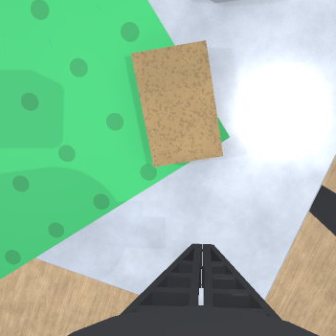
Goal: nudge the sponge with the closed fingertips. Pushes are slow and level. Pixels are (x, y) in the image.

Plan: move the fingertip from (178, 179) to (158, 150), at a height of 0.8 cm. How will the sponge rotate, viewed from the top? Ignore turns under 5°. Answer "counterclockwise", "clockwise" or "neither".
clockwise

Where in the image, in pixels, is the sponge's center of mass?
(180, 106)

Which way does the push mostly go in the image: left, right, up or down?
up
